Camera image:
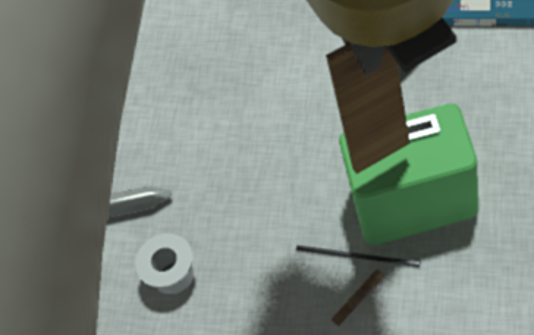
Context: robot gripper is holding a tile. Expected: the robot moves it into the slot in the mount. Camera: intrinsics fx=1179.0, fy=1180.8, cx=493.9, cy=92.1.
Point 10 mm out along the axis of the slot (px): [400, 122]
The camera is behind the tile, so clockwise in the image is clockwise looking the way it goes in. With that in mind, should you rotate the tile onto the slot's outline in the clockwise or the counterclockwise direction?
Rotate it in the clockwise direction.
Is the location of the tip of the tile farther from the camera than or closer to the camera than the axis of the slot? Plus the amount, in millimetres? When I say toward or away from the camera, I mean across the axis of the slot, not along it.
18 mm closer
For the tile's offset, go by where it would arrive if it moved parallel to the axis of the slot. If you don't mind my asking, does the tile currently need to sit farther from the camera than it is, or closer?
farther
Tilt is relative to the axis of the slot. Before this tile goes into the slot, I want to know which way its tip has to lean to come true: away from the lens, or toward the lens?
Away from the lens
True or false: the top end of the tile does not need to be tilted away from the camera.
True
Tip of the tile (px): [381, 156]
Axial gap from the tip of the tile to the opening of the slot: 12 mm
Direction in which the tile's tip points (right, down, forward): [0.03, 0.59, 0.81]
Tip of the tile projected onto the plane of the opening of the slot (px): [383, 166]
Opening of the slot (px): [402, 131]
